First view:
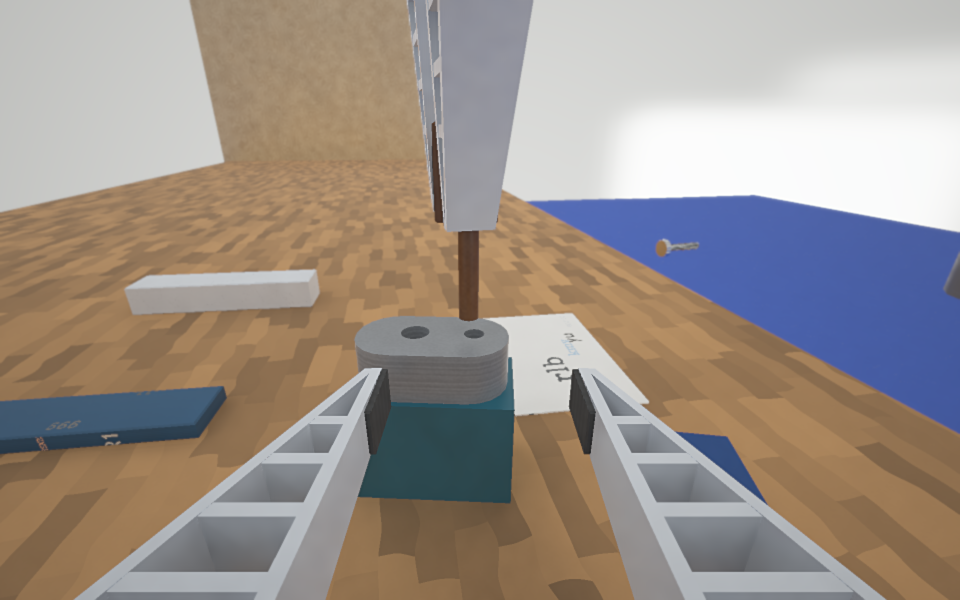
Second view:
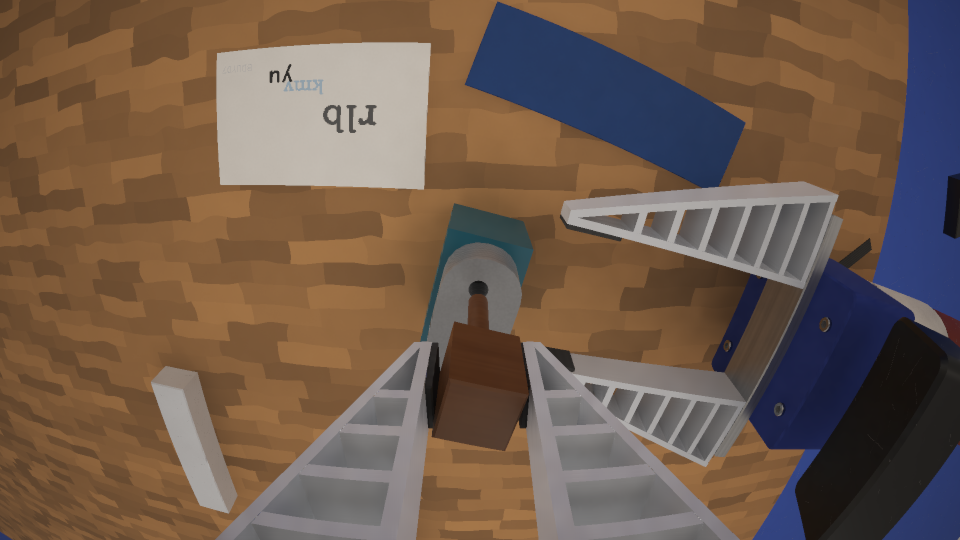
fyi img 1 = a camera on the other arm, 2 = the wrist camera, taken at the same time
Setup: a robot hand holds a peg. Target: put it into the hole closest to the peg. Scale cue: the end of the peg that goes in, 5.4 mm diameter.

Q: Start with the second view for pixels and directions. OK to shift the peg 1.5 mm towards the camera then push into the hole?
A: Yes. It's already straight, so go ahead.
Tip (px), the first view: (468, 317)
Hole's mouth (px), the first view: (474, 333)
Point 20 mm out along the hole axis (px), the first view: (474, 265)
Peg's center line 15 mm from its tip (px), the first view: (468, 264)
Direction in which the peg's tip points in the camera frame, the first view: [-0.01, 0.92, 0.38]
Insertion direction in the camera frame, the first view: [0.00, 0.92, 0.38]
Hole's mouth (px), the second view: (478, 289)
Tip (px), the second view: (478, 302)
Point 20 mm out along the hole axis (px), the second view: (478, 323)
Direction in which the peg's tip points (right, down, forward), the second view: [0.00, -0.37, 0.93]
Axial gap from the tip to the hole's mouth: 5.2 mm
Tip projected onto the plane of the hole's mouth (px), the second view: (478, 294)
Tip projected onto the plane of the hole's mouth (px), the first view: (468, 334)
